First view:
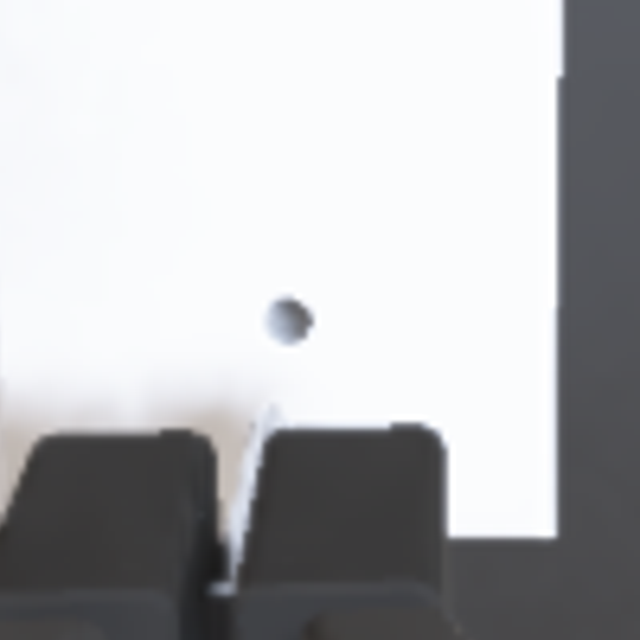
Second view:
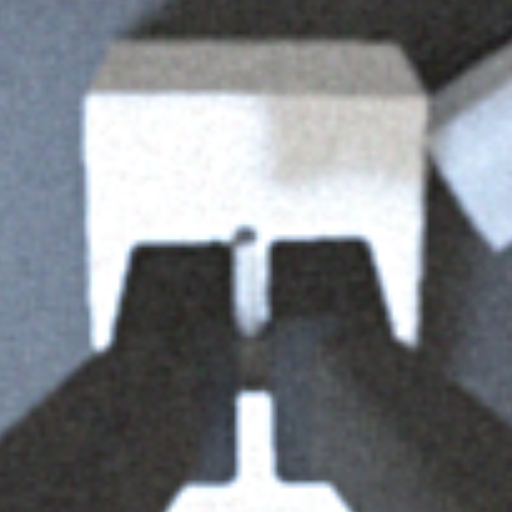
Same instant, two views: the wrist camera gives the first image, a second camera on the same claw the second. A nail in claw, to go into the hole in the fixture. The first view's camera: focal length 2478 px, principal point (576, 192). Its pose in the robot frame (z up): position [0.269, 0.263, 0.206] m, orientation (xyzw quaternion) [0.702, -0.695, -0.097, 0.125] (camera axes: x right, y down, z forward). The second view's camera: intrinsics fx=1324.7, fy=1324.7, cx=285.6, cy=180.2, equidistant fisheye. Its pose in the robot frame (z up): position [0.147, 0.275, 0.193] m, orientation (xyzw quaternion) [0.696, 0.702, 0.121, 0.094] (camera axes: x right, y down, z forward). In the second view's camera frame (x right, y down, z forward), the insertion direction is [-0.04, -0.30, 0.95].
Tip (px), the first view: (275, 405)
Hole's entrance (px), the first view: (286, 324)
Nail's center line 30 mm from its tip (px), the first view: (231, 607)
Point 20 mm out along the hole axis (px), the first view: (263, 434)
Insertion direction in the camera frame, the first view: [-0.04, -0.31, 0.95]
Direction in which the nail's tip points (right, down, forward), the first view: [-0.03, -0.31, 0.95]
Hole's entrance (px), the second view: (246, 237)
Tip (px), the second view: (247, 245)
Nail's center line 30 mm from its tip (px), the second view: (253, 351)
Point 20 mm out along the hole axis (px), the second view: (247, 298)
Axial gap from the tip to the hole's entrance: 9 mm
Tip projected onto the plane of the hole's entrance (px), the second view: (247, 219)
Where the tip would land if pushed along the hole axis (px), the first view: (285, 355)
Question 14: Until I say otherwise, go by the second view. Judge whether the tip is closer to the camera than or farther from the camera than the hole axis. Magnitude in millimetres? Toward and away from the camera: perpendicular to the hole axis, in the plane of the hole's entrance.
Closer, 2 mm
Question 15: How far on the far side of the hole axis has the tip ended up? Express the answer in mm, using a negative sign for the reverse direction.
-2
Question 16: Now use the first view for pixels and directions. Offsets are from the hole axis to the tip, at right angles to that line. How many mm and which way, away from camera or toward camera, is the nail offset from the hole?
2 mm away from the camera.
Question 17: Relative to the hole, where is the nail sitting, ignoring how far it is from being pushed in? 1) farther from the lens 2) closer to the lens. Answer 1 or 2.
1
